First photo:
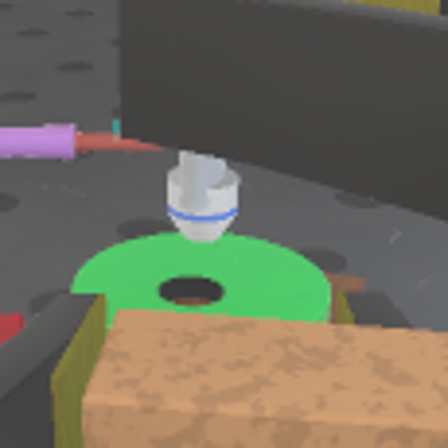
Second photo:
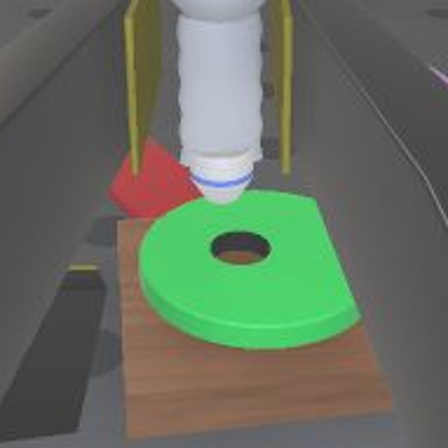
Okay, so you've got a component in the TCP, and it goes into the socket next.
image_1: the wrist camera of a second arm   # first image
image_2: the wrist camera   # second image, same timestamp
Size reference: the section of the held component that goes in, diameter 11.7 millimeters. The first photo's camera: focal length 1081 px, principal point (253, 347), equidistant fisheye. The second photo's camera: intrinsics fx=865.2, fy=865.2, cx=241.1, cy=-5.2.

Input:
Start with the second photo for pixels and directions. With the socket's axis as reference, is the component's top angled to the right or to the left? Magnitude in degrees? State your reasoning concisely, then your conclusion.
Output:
Bottom at (221, 195)
30 mm back along its center line: (220, 44)
If it were straight, that would be at (223, 44)
The difference has a component of 3.7 px to the left
At about 5.64 px/mm, that's 3.7 / 5.64 = 0.7 mm
Its top leans asin(0.7 / 30) = 1° that way, so its bottom points to the right
Answer: left, 1 deg
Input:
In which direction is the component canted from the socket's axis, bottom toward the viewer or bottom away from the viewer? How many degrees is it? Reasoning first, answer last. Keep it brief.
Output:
If it were straight, the component would be seen about 61° from end-on
It's seen about 61° from end-on
Its top leans 61 - 61 = 0°
Answer: 0 deg
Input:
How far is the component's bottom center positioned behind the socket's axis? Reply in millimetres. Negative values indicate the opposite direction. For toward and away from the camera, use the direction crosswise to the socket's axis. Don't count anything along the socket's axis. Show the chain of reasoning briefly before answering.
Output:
The second photo: bottom at (221, 195), socket at (240, 247)
The first photo: bottom at (201, 234), socket at (191, 290)
Let g be the gap along the axis, d the offset away from the second photo's camera, and s the offset to the right in the second photo
s ≈ -3.7 mm
In the second photo it looks 9.3 mm out along the axis: 0.84 g + 0.54 d + 0.01 s = 9.3
In the first photo it looks 1.6 mm across the axis (right is positive): -0.91 d + 0.41 s = 1.6
Solving: g = 13.3 mm, d = -3.4 mm
Answer: -3.4
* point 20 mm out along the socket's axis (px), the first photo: (193, 186)
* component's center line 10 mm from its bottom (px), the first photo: (202, 179)
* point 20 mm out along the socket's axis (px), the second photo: (242, 154)
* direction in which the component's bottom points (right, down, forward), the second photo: [0.00, 0.96, 0.28]
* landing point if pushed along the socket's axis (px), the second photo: (221, 257)
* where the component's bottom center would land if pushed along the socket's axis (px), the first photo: (199, 303)
